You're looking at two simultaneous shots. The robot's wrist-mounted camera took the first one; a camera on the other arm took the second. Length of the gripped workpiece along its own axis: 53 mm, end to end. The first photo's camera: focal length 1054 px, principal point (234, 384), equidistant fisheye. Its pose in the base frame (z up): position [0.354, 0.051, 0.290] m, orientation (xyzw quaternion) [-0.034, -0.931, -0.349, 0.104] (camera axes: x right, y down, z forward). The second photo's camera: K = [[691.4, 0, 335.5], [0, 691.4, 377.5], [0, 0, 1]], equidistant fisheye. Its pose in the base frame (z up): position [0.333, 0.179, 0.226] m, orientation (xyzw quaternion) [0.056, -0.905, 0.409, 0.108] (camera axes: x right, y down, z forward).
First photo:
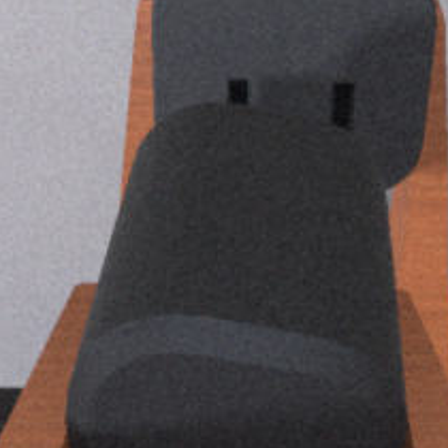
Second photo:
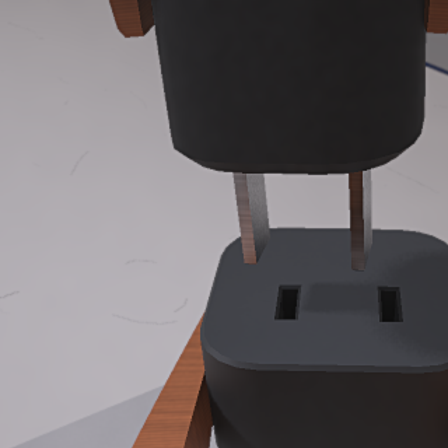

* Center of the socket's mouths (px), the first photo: (290, 108)
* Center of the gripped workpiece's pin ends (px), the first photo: (261, 135)
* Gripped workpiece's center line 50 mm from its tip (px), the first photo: (232, 430)
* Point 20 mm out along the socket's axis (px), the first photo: (296, 191)
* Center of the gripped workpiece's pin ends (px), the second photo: (309, 255)
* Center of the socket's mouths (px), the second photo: (339, 302)
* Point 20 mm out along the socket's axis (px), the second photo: (341, 153)
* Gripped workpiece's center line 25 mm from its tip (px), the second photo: (295, 49)
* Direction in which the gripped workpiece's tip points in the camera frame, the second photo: [0.04, 0.75, 0.66]
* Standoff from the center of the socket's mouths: 7 mm
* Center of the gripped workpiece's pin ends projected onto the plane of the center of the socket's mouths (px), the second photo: (310, 302)
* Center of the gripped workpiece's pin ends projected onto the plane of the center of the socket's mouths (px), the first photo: (260, 109)
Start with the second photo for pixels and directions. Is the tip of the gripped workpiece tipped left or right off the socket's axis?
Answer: Right
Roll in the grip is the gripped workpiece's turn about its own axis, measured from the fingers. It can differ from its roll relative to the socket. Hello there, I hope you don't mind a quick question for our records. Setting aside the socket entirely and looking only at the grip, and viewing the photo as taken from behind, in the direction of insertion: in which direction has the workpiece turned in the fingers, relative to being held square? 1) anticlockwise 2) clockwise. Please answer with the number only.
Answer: 2
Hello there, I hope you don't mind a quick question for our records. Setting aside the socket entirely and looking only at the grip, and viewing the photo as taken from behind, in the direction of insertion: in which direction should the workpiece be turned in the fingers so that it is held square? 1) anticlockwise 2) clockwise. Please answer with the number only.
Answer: 1
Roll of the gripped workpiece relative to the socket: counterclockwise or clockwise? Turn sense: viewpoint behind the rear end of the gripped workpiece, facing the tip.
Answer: Clockwise
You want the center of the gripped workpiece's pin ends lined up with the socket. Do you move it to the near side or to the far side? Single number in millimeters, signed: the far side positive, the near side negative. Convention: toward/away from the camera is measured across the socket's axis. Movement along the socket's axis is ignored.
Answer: 0
